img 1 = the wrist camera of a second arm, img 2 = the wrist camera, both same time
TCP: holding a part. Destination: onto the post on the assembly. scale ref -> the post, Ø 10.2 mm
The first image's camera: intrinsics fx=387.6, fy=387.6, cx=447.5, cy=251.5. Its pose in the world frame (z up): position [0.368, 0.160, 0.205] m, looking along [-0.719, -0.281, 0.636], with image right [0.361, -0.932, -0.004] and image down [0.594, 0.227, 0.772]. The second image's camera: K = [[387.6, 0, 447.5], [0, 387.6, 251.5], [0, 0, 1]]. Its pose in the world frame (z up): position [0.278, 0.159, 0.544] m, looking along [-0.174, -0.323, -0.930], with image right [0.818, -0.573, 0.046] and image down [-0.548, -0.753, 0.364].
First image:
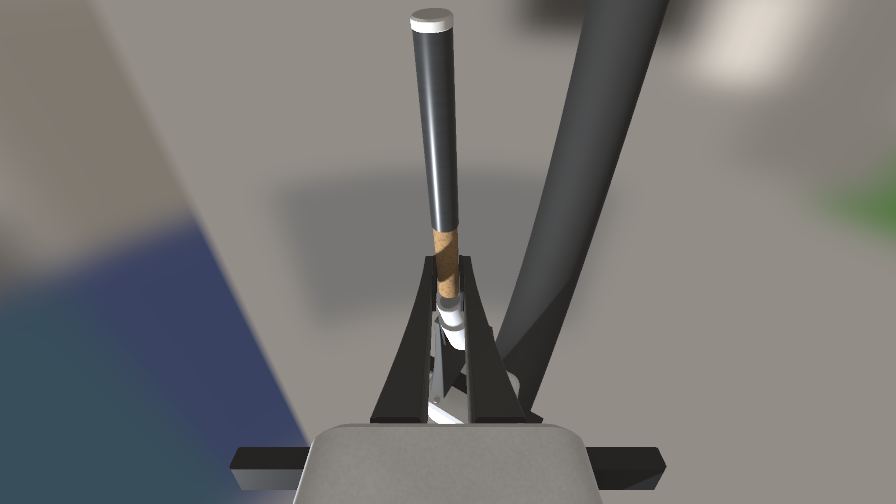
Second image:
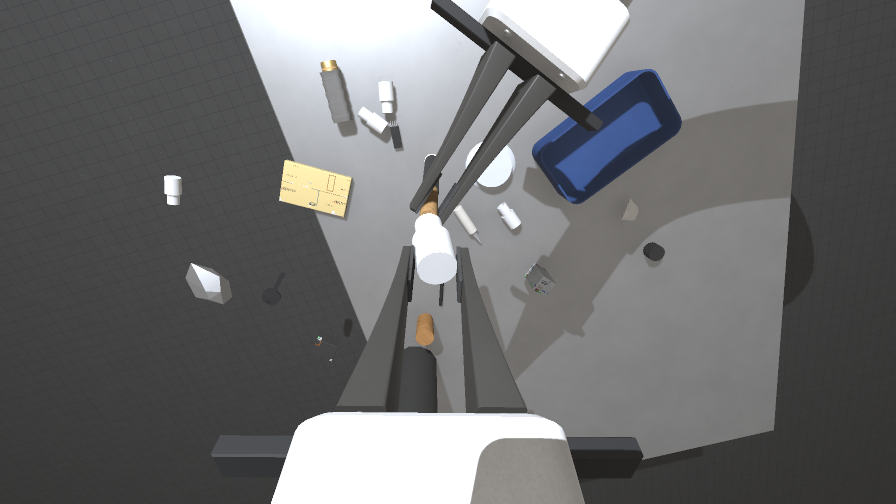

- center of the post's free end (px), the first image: (449, 289)
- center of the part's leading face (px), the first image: (449, 299)
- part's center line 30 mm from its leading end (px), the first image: (462, 329)
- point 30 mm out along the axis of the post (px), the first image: (451, 324)
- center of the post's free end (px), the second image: (428, 218)
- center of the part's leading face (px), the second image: (428, 225)
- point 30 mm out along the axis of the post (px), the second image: (427, 243)
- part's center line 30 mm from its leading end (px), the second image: (435, 259)
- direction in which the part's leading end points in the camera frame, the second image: [-0.15, -0.59, 0.79]
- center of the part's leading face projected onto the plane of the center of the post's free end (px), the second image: (428, 218)
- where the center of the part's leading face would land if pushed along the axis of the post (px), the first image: (449, 289)

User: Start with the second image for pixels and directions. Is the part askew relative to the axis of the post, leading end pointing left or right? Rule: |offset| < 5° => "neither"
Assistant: left

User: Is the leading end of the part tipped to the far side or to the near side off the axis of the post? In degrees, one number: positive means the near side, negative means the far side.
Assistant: 7.9

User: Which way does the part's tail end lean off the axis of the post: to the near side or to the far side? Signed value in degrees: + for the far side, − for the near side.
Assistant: 7.9

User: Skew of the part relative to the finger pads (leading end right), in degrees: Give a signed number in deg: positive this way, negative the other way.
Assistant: -8.2
